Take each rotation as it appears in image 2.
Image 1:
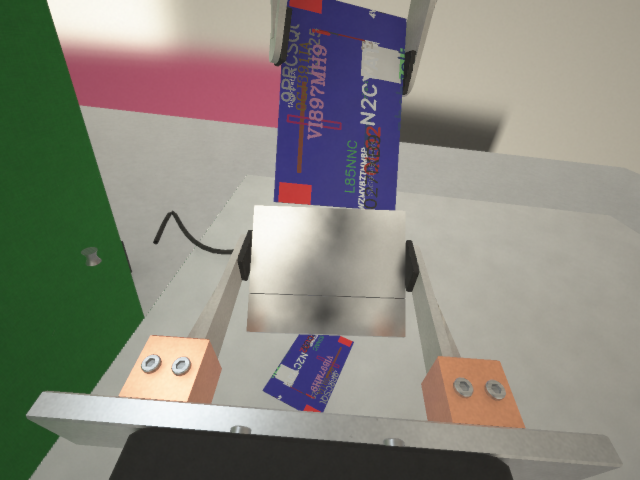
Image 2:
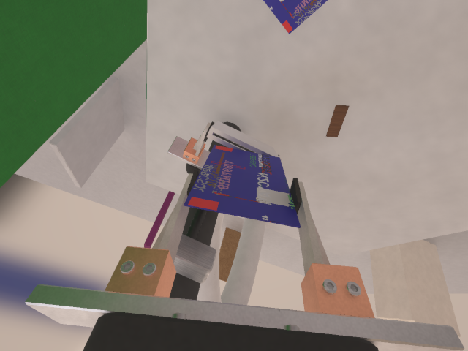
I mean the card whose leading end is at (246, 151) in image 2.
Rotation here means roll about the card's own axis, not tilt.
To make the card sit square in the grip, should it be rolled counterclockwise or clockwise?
counterclockwise

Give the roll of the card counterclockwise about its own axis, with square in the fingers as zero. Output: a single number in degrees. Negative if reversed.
-8
